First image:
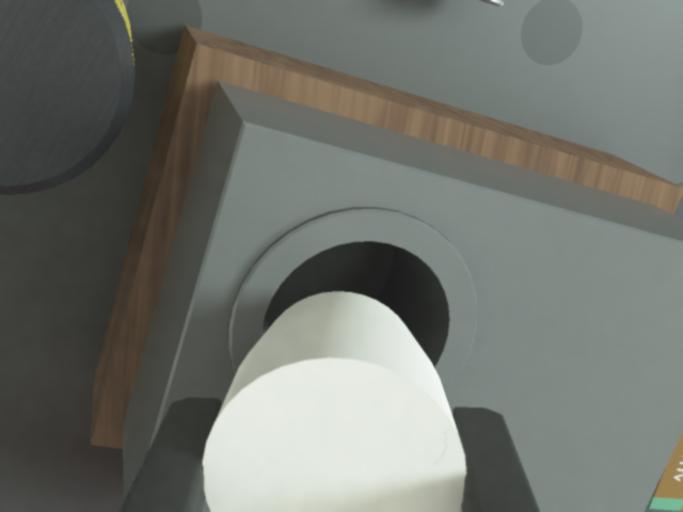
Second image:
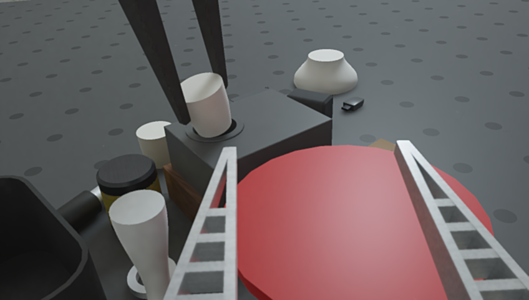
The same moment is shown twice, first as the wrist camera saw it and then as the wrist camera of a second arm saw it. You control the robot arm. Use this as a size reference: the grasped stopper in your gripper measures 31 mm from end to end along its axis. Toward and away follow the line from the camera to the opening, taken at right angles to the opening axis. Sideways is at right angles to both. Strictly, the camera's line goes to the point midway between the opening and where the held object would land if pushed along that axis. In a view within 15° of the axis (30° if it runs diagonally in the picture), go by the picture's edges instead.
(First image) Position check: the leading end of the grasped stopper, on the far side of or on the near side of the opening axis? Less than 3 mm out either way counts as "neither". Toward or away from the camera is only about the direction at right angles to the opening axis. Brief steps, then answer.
The first image: leading end at [338, 364], opening at [357, 332]
The second image: leading end at [214, 125], opening at [214, 126]
Let g be the gap along the axis, d the offset away from the first image's camera, and s the offset to the right in the first image
s ≈ -4.8 mm
In the first image it looks 2.7 mm out along the axis: 0.5 g + 0.87 d + 0.03 s = 2.7
In the second image it looks 0.4 mm out along the axis: 0.88 g - 0.16 d + 0.44 s = 0.4
Solving: g = 3.1 mm, d = 1.5 mm
Final answer: neither
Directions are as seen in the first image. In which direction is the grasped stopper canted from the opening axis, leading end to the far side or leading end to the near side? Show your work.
Leading end at [338, 364]
30 mm back along its center line: [334, 475]
If it were straight, that would be at [397, 482]
The difference has a component of 31.7 px to the near side
At about 6.91 px/mm, that's 31.7 / 6.91 = 4.6 mm
Its tail end leans asin(4.6 / 30) = 9° that way, so its leading end points to the far side
Final answer: far side
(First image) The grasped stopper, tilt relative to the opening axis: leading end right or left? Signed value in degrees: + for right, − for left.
12
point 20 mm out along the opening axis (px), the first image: [395, 398]
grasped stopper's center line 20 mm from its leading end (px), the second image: [204, 101]
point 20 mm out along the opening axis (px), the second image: [211, 98]
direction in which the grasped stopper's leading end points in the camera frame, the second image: [0.24, 0.73, 0.65]
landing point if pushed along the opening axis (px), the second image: [214, 129]
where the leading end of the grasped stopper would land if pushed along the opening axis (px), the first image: [334, 355]
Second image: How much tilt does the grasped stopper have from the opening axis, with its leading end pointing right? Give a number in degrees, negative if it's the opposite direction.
12
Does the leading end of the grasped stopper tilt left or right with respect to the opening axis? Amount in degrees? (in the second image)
12 degrees right
